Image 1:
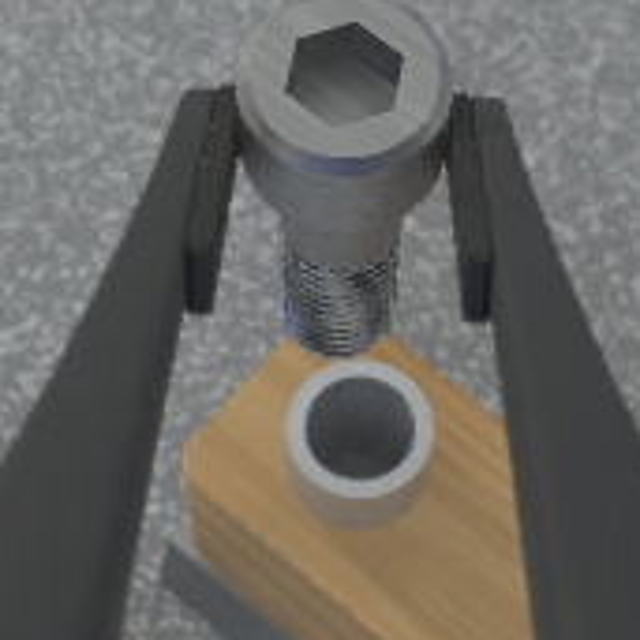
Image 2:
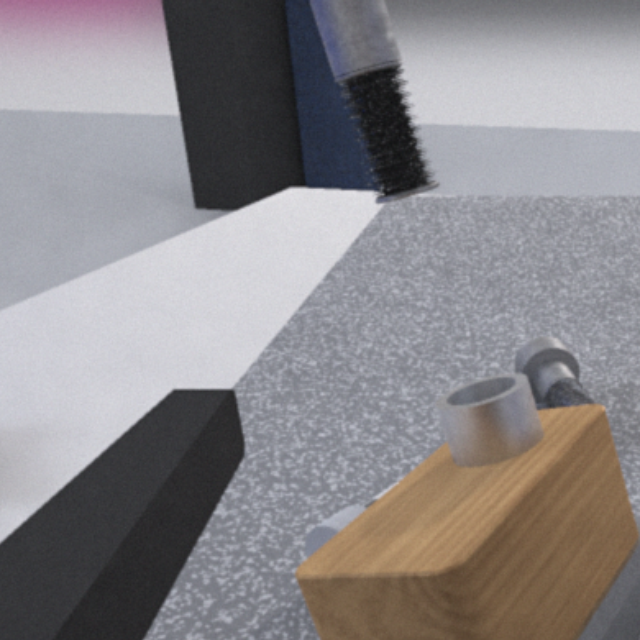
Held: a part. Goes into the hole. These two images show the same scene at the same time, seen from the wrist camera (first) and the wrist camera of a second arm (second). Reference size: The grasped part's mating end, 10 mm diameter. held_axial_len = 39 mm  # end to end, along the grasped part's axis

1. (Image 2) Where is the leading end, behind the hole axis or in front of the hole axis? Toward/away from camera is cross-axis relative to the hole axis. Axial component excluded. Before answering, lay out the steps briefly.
Image 2: leading end at [408, 195], hole at [481, 390]
Image 1: leading end at [337, 310], hole at [360, 427]
Let g be the gap along the axis, d the offset away from image 2's camera, and s the offset to the right in image 2
s ≈ -1.7 mm
In image 2 it looks 30.2 mm out along the axis: 0.96 g + 0.26 d = 30.2
In image 1 it looks -2.5 mm across the axis (right is positive): -1.0 d + 0.05 s = -2.5
Solving: g = 30.8 mm, d = 2.4 mm
Answer: behind

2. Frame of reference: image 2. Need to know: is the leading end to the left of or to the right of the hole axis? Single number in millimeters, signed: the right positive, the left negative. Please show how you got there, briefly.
Leading end at [408, 195], hole at [481, 390]
Gap along the axis ≈ 30.6 mm
Pushed straight in, it lands at [469, 390]
Its miss has a component of 11.1 px to the left
Scale that way ≈ 6.56 px/mm
Offset = 11.1 / 6.56 = 1.7 mm
Answer: -1.7

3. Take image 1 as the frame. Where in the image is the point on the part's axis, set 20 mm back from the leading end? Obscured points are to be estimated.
[340, 202]

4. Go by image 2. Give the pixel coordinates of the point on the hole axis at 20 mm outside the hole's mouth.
[442, 264]

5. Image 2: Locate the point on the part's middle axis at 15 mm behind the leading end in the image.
[375, 90]

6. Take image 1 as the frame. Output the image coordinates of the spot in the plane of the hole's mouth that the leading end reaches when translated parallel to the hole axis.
[333, 441]

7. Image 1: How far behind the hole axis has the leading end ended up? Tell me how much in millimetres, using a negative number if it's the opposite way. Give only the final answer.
-1.5

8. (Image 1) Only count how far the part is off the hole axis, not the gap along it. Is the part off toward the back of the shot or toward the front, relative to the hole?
Toward the front
